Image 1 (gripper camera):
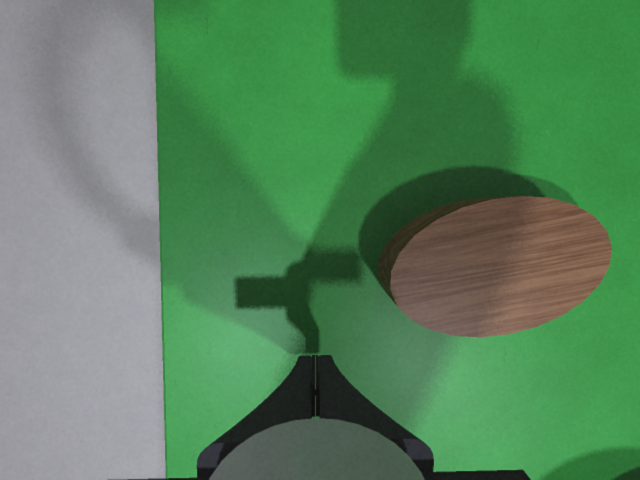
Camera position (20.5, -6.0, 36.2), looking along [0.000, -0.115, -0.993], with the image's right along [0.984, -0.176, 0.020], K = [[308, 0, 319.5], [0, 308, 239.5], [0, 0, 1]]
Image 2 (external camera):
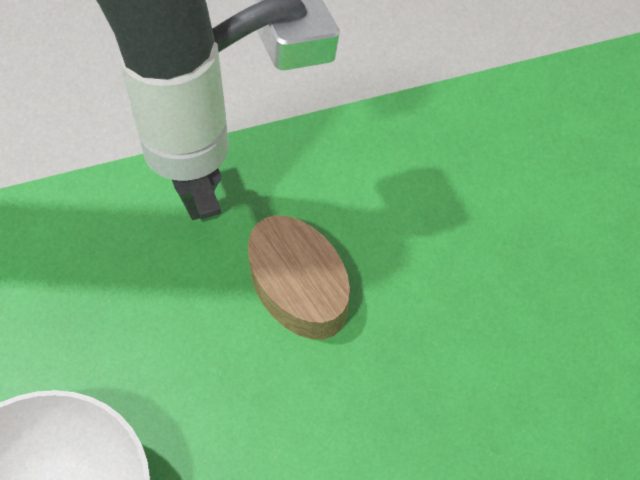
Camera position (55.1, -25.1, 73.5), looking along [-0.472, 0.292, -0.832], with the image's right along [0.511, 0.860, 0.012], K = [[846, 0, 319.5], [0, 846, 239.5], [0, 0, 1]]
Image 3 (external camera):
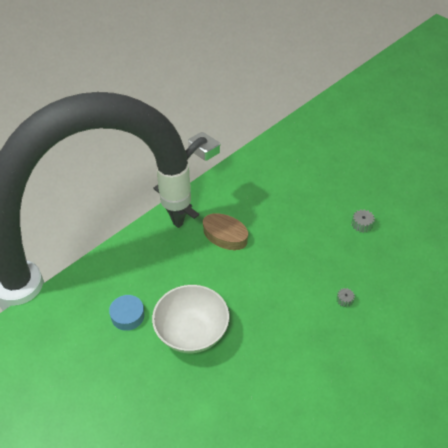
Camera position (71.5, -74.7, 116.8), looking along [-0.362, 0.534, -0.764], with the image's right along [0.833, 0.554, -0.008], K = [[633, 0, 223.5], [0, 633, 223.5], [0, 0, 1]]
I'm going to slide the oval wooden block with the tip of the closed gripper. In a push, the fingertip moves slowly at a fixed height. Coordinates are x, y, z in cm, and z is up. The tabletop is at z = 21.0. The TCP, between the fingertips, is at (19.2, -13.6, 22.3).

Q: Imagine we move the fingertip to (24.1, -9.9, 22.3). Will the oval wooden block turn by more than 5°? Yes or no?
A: Yes

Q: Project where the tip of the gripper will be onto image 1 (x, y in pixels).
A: (404, 274)
